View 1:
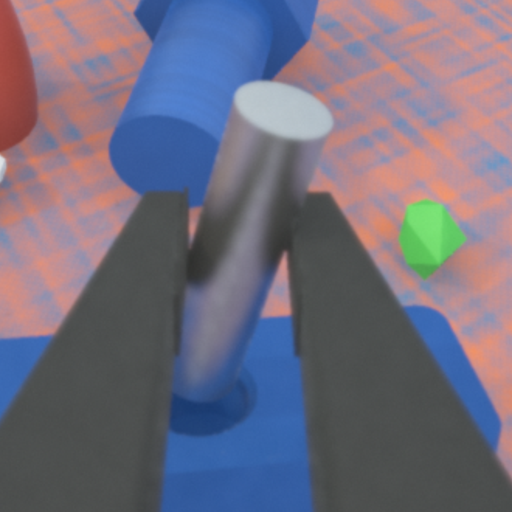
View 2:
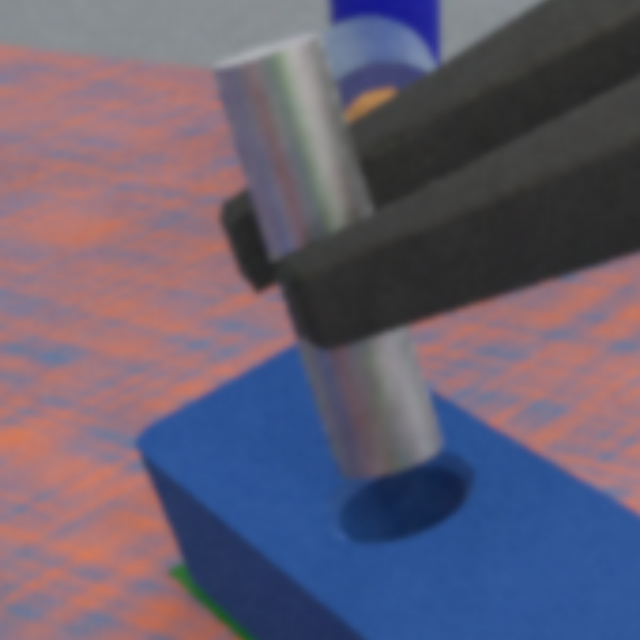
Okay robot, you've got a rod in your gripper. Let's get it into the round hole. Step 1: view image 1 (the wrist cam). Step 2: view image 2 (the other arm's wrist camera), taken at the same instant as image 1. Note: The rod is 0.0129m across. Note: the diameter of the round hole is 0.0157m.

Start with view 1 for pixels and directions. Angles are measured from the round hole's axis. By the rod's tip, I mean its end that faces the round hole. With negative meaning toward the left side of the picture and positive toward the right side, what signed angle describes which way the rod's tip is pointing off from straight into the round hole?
-14°

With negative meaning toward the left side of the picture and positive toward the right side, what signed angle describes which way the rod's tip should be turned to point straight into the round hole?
+14°

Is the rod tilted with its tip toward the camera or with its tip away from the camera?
It's tilted 7° with its tip away from the camera.

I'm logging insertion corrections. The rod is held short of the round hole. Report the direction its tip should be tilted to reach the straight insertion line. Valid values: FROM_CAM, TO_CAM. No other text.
TO_CAM
